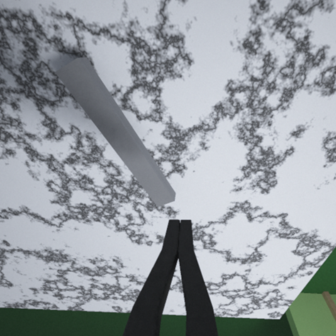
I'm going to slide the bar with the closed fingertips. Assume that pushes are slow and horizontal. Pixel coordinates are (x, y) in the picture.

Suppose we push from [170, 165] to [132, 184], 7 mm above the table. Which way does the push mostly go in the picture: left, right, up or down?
left

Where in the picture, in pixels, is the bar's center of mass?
[128, 145]

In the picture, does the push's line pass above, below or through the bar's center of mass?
Below it

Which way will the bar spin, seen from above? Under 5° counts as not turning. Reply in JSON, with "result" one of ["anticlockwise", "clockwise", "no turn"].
{"result": "clockwise"}
